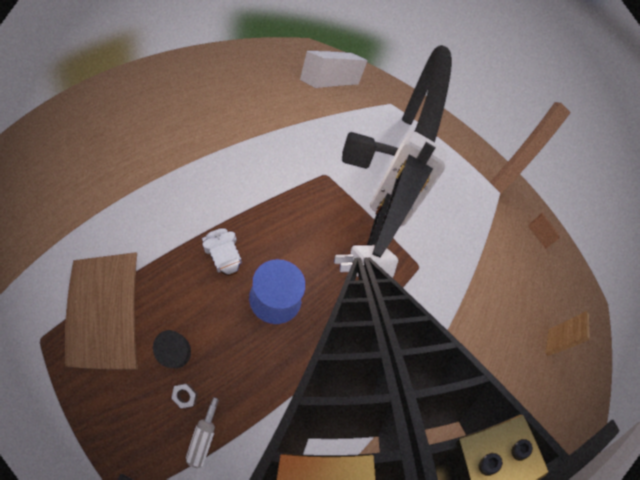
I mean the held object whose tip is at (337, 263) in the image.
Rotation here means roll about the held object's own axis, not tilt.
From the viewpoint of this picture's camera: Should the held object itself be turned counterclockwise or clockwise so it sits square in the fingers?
Clockwise
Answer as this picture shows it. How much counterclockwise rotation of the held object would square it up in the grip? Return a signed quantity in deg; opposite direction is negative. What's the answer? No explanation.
-30
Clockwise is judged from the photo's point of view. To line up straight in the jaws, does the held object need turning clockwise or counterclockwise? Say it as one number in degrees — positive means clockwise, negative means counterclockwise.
30
